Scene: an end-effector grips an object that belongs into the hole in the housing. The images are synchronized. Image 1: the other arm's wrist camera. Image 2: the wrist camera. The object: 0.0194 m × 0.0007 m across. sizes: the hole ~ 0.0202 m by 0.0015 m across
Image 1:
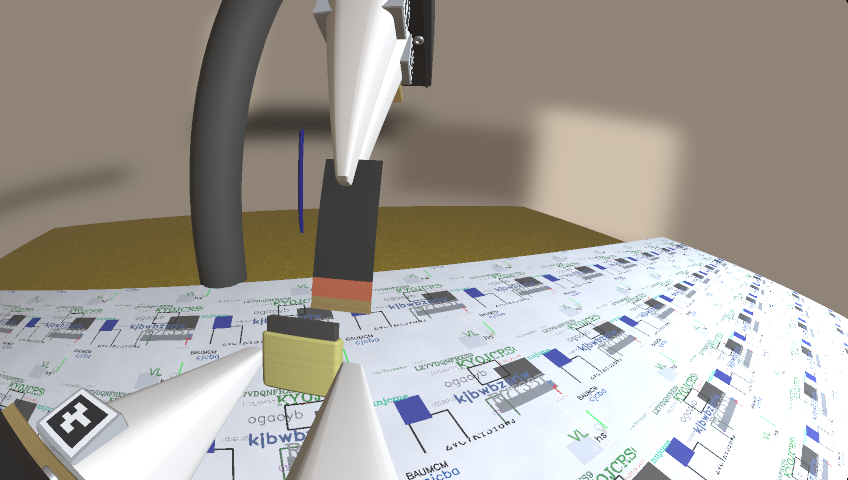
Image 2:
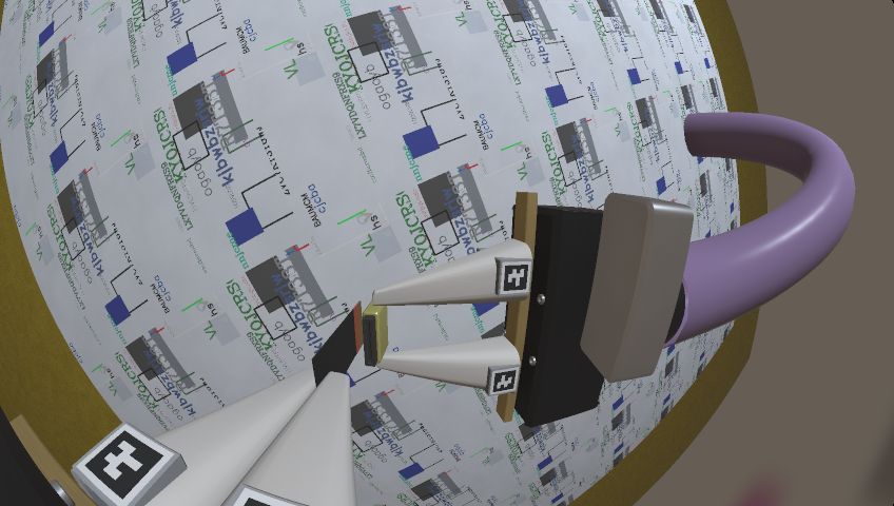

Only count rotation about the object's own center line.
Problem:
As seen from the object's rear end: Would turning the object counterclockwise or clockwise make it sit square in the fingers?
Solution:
clockwise

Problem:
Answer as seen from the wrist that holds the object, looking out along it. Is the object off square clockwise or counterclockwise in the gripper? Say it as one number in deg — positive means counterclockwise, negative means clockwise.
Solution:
+3
